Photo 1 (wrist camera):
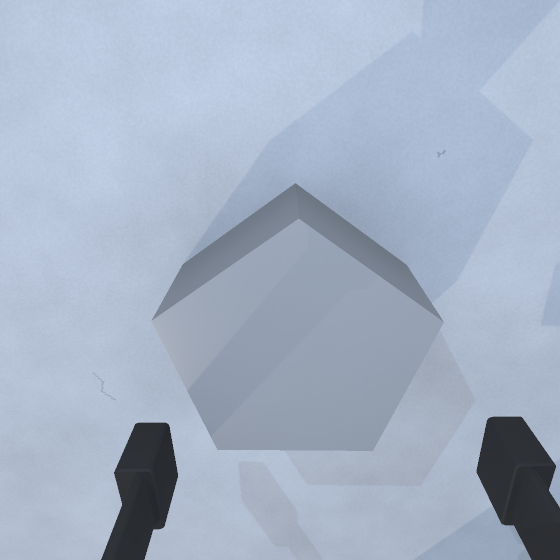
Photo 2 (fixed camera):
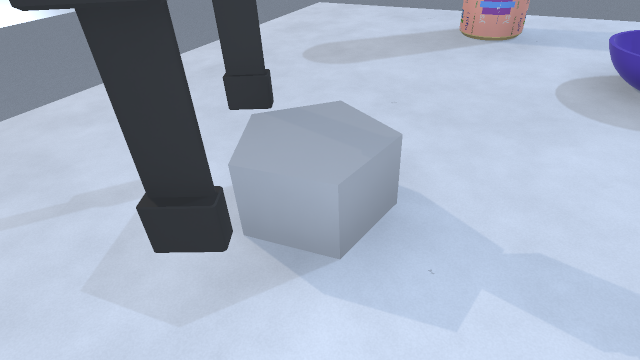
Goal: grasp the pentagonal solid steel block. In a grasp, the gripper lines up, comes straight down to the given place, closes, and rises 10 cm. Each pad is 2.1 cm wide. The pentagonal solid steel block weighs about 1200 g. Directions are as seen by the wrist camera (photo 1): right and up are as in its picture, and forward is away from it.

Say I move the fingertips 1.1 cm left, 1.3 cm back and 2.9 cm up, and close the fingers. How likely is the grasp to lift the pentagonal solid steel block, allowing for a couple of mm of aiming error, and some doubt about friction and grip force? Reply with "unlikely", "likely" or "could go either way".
could go either way
